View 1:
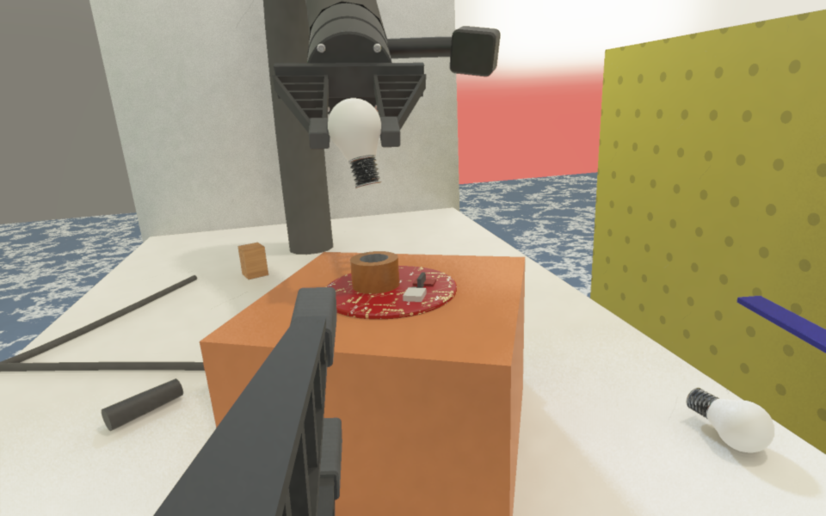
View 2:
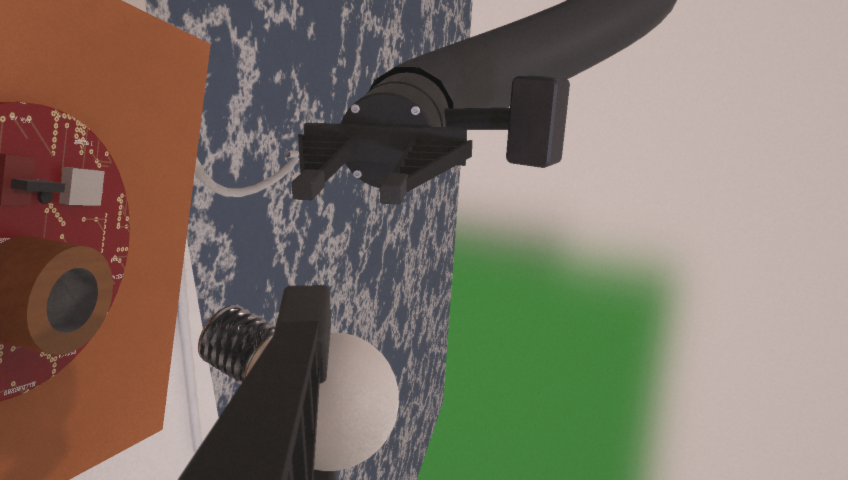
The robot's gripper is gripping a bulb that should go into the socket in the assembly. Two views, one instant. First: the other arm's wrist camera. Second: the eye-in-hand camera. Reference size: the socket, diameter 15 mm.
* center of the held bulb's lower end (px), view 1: (368, 186)
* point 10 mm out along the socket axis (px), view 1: (372, 239)
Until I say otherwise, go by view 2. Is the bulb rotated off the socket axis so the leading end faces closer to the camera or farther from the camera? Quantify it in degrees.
7.1° farther
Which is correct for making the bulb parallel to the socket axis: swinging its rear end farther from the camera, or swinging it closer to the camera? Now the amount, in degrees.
7.1° farther
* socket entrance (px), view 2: (73, 300)
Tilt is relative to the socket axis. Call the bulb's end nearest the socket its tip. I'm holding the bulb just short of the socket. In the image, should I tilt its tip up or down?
Down
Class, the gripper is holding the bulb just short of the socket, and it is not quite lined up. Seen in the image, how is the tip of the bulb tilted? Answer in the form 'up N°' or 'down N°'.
up 16.0°
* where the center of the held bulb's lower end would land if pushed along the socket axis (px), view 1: (374, 257)
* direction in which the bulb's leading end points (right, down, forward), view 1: [0.22, 0.97, 0.05]
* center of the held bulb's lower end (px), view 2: (221, 332)
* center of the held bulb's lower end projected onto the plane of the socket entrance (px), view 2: (73, 300)
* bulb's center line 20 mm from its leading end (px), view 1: (359, 146)
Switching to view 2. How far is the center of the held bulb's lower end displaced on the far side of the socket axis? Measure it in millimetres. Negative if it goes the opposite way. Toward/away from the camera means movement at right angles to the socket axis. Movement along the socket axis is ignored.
-0.1
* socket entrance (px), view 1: (374, 258)
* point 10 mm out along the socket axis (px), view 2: (111, 308)
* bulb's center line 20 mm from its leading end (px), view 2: (292, 375)
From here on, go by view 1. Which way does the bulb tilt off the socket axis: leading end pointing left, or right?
right
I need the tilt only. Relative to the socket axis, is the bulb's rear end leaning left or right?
left
